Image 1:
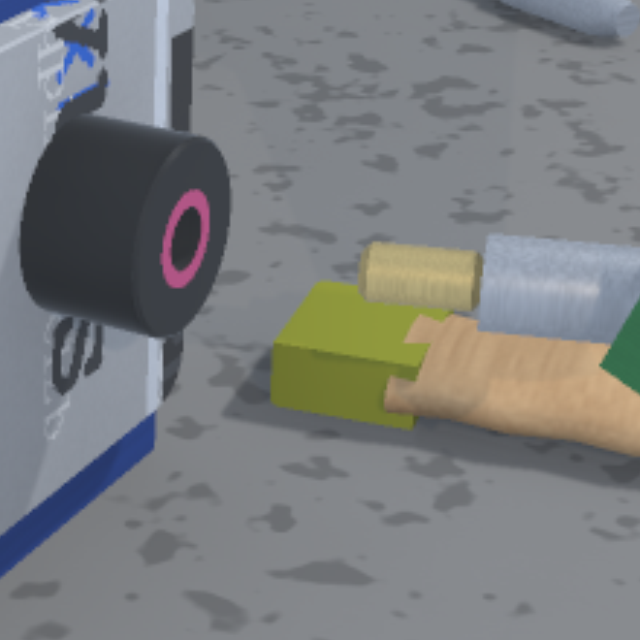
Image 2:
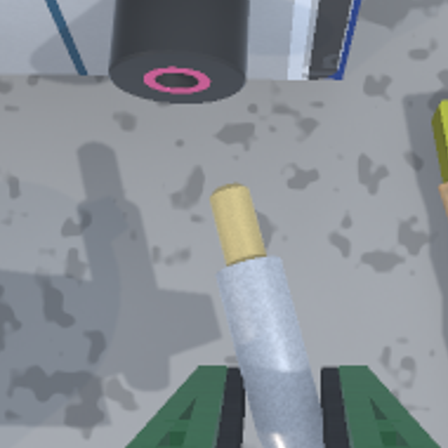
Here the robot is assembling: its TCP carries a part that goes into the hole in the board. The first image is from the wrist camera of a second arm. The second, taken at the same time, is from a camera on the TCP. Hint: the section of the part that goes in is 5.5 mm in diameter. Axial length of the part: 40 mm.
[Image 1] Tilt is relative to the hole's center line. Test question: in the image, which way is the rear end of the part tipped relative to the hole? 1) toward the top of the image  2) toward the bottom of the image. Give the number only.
1
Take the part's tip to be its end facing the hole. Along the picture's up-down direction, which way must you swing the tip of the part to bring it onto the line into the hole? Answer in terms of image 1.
Upward
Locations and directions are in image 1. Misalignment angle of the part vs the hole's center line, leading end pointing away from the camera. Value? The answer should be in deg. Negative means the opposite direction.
-14.8
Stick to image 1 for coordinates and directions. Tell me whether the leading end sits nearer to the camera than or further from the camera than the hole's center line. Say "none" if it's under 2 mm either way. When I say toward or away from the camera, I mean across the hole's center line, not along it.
further
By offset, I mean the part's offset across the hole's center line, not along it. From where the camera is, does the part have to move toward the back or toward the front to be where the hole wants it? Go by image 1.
front
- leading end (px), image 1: [360, 270]
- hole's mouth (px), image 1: [186, 239]
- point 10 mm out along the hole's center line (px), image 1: [285, 261]
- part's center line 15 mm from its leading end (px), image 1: [528, 286]
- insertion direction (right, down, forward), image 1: [-0.85, -0.24, 0.47]
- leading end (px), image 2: [227, 188]
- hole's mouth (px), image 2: [176, 80]
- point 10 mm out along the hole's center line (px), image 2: [172, 150]
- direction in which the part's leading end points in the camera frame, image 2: [-0.26, -0.94, 0.23]
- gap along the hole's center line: 14.1 mm
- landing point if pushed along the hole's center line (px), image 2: [232, 89]
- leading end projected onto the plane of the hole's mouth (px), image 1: [222, 239]
